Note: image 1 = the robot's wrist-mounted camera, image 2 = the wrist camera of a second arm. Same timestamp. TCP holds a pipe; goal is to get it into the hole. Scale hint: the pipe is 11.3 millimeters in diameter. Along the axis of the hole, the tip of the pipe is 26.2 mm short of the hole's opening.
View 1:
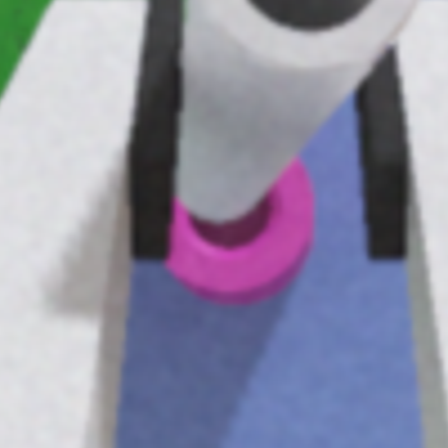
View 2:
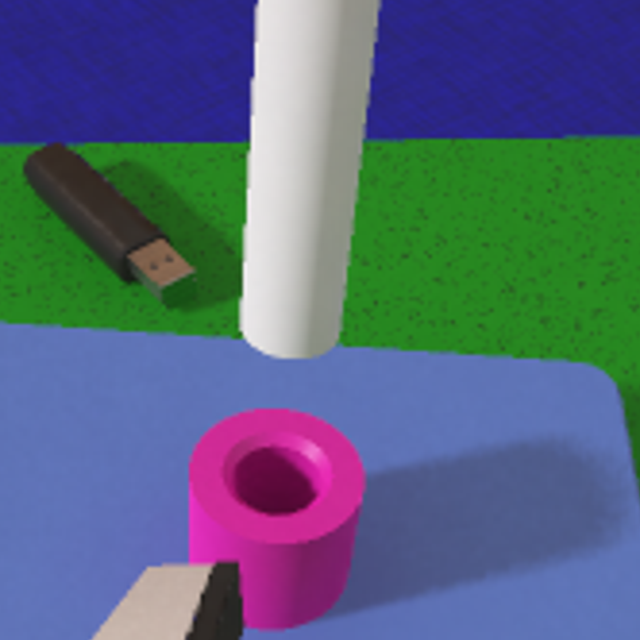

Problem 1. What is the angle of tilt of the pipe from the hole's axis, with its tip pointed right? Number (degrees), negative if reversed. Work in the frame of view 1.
-5

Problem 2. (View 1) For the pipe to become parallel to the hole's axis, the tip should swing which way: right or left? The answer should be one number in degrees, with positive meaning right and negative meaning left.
+5
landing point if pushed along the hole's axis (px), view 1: (229, 205)
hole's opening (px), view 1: (228, 205)
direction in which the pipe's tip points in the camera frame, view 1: [-0.06, 0.19, 0.98]
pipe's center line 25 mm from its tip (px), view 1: (226, 156)
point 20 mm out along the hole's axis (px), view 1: (220, 181)
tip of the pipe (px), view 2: (290, 328)
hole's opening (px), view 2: (277, 473)
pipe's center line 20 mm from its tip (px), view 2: (303, 173)
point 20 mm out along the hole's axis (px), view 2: (287, 366)
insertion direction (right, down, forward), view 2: [-0.17, 0.59, 0.79]

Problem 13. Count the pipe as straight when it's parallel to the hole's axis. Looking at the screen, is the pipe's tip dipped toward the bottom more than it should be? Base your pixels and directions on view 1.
No

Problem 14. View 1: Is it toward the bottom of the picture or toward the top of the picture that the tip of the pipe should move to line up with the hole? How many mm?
0.0 mm

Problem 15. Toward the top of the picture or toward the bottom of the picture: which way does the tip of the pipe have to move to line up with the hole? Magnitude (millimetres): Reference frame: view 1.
0.0 mm
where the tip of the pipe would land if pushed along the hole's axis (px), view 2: (277, 472)
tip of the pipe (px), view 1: (218, 173)

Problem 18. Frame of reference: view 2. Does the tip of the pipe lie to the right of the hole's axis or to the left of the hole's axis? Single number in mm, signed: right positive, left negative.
-0.1
